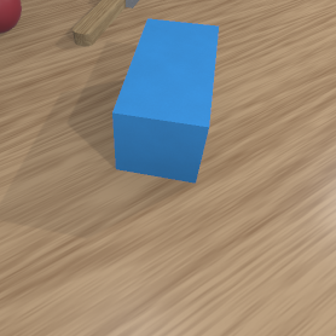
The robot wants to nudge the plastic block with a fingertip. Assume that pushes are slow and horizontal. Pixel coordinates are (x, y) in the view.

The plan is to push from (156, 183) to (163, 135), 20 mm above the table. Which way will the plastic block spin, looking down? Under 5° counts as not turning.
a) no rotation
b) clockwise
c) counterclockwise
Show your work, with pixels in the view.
In the view, it goes mostly up.
The center of mass is at (169, 94).
The push's line passes through the center of mass.
Pushing up, through the center of mass, slides it with almost no turn.
Answer: a
